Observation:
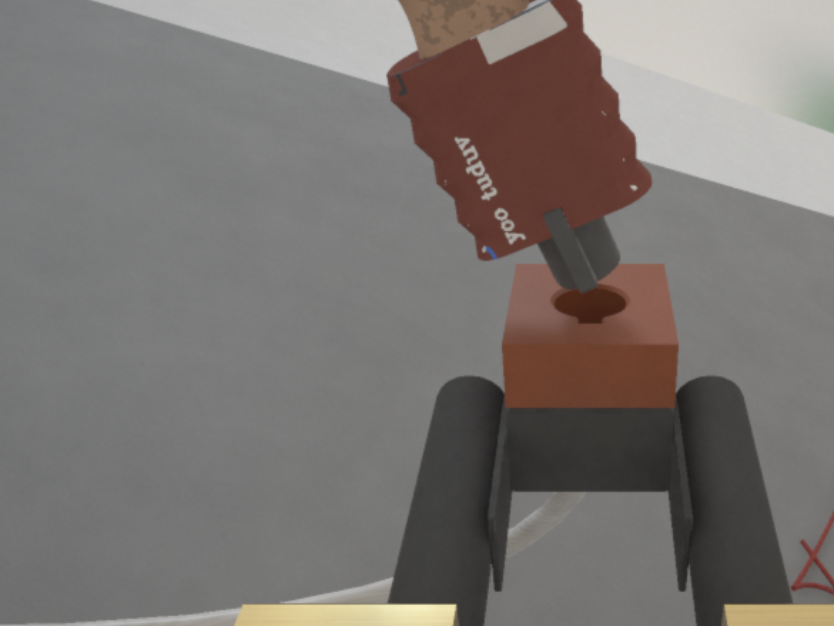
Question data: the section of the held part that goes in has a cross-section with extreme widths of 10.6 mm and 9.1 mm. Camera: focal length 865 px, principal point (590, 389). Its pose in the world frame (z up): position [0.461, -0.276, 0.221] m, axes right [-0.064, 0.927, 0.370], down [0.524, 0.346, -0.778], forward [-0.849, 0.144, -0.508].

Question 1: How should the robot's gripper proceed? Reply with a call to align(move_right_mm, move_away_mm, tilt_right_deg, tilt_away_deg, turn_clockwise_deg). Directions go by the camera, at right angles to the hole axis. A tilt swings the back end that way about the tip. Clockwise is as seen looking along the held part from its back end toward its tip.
align(0.1, 2.4, 23, 2, 0)

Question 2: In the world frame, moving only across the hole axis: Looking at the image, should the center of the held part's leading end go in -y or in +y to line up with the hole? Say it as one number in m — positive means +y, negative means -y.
-0.0001

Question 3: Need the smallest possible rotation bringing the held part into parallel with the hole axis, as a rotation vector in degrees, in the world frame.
[-23, -3, -1]

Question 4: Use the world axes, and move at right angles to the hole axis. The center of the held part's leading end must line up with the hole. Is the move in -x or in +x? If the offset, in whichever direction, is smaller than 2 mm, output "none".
-x

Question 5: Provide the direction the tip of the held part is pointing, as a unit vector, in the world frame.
[-0.06, 0.71, -0.71]

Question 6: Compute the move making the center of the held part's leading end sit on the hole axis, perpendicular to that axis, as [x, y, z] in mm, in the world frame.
[-2.4, -0.1, 0.0]

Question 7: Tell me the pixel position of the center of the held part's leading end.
(589, 270)

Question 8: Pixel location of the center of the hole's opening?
(590, 300)

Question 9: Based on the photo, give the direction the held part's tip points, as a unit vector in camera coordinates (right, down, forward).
[0.40, 0.76, 0.51]

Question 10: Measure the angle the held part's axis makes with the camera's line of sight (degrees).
66

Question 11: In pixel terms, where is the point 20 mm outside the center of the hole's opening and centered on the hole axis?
(590, 153)

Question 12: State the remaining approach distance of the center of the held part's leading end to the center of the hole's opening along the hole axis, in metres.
0.0055 m

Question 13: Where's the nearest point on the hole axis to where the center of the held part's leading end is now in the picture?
(590, 262)

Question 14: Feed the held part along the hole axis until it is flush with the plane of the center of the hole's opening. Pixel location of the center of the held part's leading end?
(589, 308)
